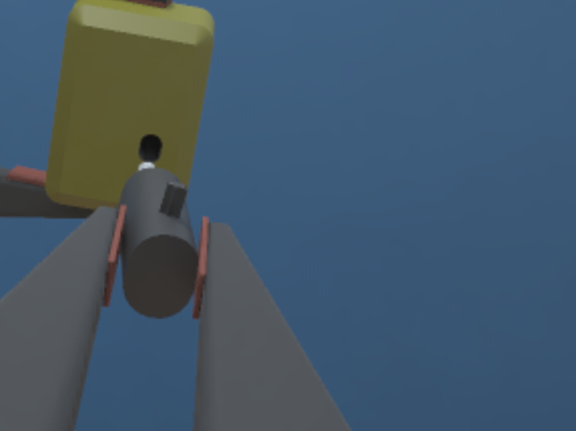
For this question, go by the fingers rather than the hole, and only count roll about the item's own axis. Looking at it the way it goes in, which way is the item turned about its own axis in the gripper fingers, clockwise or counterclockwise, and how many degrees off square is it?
8.7° clockwise

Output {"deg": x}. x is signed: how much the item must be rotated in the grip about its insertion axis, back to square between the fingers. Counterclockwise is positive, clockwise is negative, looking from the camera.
{"deg": 8.7}

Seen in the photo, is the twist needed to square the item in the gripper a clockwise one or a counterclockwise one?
It's a counterclockwise twist.

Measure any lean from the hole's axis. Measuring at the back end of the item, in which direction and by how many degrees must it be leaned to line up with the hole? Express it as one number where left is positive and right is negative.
+5.7°

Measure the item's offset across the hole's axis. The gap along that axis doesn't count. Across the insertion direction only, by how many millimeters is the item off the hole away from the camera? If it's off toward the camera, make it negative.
+1.1 mm
